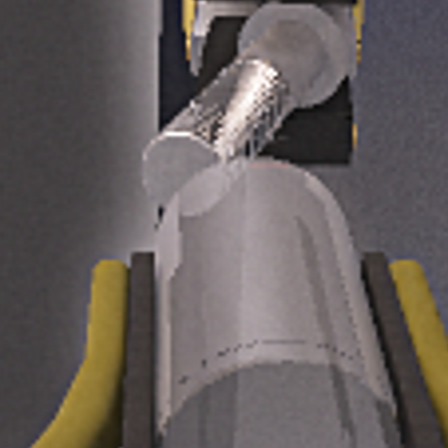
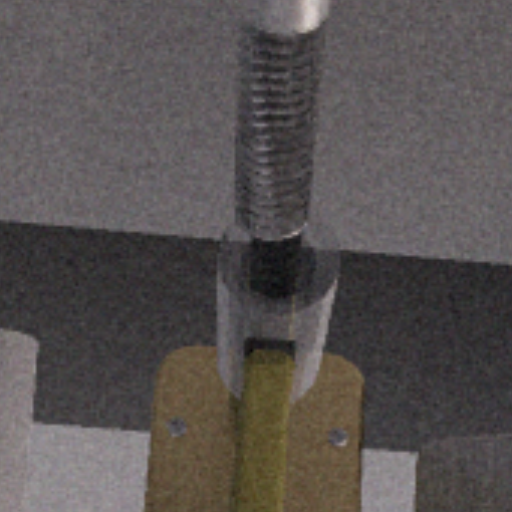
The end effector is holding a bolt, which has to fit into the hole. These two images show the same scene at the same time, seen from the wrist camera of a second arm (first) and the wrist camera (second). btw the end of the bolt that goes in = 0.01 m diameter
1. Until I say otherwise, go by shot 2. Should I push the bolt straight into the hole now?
No. Tilt the bolt's tail end 19 deg nearer to the camera, pivoting on its tip. Move the bolt 1.6 mm to the right and 6.4 mm further from the camera. Then guide it straight in.
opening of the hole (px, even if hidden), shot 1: [252, 248]
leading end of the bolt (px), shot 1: [181, 174]
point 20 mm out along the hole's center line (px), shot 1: [242, 170]
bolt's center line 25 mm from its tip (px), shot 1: [244, 106]
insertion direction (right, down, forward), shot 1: [0.00, 0.45, -0.89]
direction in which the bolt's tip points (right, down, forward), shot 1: [-0.32, 0.41, -0.85]
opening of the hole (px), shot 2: [278, 257]
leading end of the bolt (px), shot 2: [271, 215]
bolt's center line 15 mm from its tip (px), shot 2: [277, 116]
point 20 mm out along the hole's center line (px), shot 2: [286, 185]
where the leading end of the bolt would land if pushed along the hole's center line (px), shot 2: [264, 296]
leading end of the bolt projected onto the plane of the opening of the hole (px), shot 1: [184, 265]
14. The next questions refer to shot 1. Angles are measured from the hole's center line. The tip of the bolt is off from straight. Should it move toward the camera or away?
away
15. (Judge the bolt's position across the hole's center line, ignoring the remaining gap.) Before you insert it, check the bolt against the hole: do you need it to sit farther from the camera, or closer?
Closer
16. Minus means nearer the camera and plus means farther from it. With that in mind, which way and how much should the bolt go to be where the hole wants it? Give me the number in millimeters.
-1.2 mm
